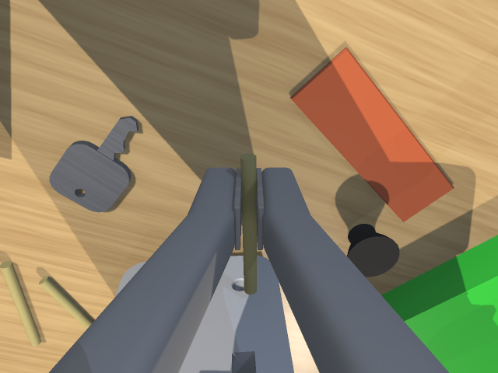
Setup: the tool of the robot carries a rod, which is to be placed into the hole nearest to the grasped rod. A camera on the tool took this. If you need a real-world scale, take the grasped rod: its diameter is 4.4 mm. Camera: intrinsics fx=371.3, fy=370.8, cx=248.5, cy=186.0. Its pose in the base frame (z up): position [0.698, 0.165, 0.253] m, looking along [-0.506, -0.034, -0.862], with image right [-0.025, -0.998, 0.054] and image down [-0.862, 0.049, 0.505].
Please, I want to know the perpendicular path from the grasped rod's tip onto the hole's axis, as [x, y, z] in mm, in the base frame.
[0.0, 3.5, -6.6]
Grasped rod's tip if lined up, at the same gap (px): [239, 276]
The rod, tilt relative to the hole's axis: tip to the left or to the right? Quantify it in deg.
1° left
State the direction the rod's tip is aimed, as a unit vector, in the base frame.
[-1.00, 0.01, -0.01]
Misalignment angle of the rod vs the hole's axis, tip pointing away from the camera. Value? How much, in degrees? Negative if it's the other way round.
1
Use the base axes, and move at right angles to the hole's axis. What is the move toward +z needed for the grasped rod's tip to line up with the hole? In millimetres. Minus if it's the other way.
-6.6
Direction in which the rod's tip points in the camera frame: [0.01, 0.86, 0.52]
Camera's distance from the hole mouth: 14.2 cm
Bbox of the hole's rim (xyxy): [232, 279, 247, 290]
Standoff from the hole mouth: 3.9 mm
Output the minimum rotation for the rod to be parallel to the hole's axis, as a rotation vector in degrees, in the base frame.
[0, 1, 1]
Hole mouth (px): [240, 284]
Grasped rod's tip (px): [250, 289]
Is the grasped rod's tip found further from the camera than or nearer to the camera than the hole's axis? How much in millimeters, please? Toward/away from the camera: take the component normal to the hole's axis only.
6.6 mm nearer
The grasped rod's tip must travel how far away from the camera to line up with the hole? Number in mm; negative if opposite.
6.6
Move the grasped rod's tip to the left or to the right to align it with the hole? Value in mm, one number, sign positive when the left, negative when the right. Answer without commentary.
3.6
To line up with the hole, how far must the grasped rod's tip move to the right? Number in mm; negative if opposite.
-3.6
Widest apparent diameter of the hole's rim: 15 px
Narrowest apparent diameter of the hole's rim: 11 px
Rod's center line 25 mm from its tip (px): [249, 233]
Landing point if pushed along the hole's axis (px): [250, 297]
